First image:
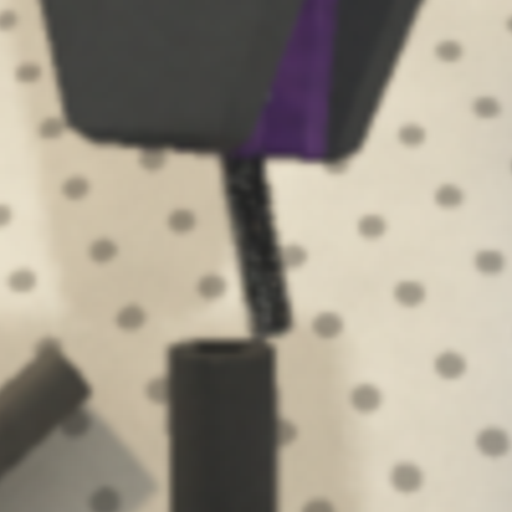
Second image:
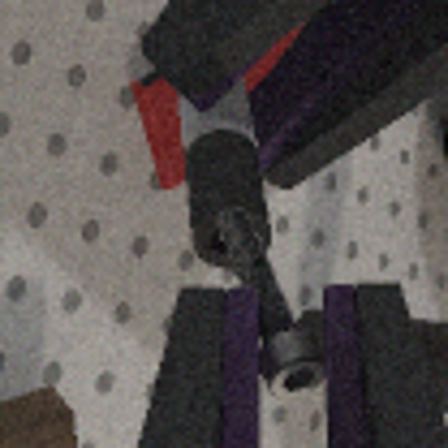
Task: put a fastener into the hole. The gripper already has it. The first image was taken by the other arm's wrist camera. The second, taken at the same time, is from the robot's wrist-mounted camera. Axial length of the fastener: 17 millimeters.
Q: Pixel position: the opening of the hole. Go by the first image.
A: (221, 347)
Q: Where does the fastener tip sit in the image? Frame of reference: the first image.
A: (272, 331)
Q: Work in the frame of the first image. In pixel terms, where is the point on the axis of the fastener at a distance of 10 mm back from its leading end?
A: (243, 171)
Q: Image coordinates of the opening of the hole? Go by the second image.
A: (232, 239)
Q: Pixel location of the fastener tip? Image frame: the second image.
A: (232, 218)
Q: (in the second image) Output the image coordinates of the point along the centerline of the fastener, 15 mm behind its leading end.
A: (291, 361)
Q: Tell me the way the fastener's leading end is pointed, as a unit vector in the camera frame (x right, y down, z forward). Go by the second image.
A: [-0.30, -0.57, 0.77]
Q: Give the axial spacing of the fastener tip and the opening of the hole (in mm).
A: 1 mm
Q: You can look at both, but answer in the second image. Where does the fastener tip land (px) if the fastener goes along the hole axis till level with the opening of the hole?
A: (230, 207)
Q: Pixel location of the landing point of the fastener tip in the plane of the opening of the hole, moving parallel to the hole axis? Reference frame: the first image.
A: (272, 353)
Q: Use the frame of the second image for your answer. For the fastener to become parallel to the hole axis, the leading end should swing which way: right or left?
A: Right
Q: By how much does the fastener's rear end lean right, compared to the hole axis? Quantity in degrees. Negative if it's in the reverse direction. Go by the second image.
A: 10.7
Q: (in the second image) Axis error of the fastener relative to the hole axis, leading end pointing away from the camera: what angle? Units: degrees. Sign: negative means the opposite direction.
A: -4.6
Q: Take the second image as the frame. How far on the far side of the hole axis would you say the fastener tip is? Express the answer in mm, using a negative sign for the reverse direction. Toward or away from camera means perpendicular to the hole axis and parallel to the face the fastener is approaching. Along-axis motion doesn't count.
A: -4
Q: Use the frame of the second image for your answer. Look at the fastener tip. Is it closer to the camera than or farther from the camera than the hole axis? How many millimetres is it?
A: Closer, 4 mm
